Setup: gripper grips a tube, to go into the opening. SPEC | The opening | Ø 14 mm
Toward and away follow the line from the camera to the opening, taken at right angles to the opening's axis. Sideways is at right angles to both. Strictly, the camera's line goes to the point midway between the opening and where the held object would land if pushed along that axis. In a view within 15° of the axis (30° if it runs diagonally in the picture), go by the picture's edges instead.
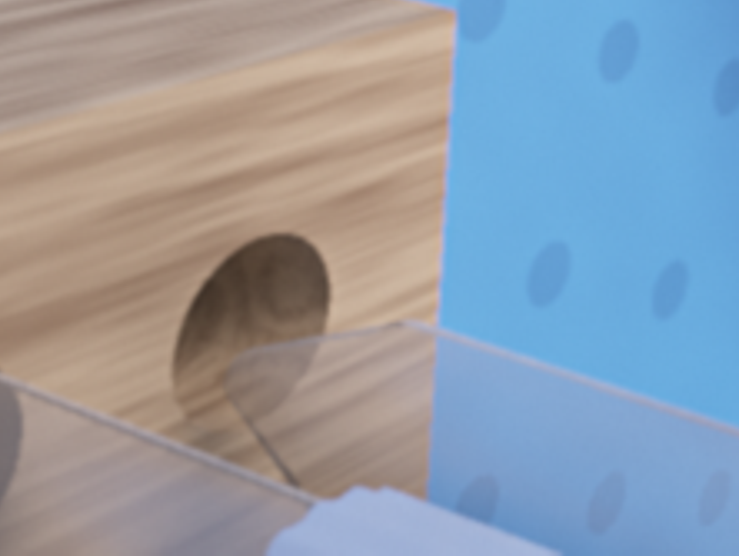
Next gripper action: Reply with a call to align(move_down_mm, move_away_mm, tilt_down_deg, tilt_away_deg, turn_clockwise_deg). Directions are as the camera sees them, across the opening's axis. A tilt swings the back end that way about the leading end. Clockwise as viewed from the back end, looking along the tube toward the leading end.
align(-2.8, 3.1, 0, 0, 0)
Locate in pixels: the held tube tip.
(243, 374)
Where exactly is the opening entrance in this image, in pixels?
(255, 331)
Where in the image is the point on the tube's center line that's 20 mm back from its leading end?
(472, 458)
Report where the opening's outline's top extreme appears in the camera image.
(301, 236)
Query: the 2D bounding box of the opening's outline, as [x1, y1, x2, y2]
[172, 233, 330, 432]
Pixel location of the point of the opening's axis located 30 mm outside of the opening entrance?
(597, 452)
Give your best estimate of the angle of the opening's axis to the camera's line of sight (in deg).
48.6
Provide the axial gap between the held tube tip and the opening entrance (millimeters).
3.5
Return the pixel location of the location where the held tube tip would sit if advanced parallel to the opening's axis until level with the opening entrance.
(206, 360)
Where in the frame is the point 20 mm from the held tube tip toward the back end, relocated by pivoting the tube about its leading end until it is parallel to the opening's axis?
(472, 458)
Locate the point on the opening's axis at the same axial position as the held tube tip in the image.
(291, 344)
